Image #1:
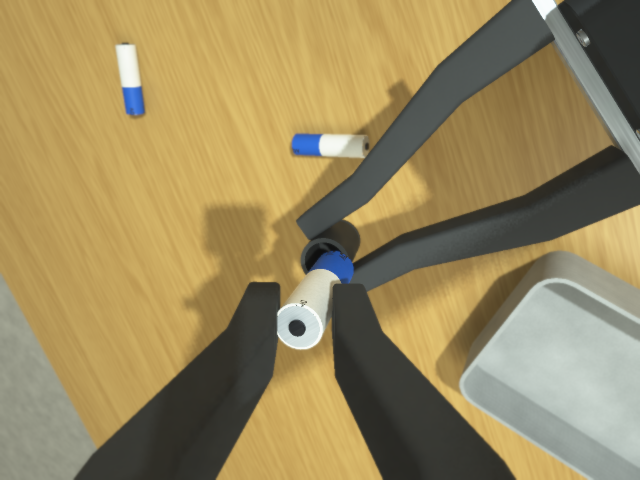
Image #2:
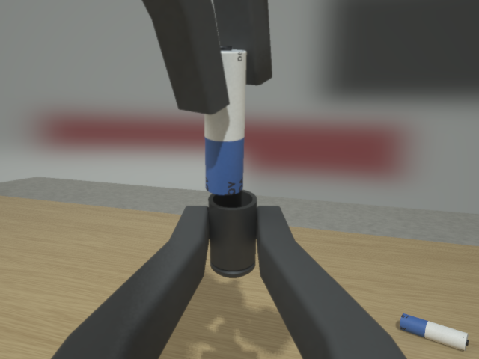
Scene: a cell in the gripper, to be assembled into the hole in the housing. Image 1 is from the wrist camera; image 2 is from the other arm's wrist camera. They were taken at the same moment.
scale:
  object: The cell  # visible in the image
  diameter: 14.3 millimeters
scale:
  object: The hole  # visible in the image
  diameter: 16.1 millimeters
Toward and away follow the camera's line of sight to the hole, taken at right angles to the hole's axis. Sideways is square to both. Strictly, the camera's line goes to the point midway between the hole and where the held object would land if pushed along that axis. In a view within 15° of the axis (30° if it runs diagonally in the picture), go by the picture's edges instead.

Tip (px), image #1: (335, 268)
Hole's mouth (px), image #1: (324, 262)
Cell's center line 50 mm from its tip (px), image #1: (297, 327)
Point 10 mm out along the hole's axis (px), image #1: (319, 270)
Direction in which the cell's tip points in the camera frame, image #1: [0.25, -0.28, 0.93]
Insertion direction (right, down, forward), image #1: [0.22, -0.28, 0.93]
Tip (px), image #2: (224, 188)
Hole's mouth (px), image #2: (232, 198)
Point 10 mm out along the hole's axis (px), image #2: (232, 175)
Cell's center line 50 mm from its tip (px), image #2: (225, 50)
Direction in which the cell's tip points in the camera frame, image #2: [-0.02, 0.93, 0.37]
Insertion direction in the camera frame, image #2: [0.00, 0.92, 0.39]
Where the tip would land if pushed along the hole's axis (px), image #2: (224, 203)
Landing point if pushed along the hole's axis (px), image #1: (338, 263)
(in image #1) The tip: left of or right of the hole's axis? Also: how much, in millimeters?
Right, 4.7 mm
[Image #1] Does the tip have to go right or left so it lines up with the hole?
Left
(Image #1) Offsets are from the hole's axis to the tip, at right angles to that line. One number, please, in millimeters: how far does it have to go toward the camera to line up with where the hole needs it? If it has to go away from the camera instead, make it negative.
-2.6 mm
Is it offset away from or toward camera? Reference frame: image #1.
Toward
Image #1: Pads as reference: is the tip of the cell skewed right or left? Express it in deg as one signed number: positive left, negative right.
-14
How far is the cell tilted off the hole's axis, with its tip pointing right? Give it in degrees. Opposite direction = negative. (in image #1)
1
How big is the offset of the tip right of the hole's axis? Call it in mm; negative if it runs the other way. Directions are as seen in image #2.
-3.2
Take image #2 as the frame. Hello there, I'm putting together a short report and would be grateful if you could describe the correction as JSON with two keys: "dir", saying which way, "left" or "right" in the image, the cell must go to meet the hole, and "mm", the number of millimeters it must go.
{"dir": "right", "mm": 3.2}
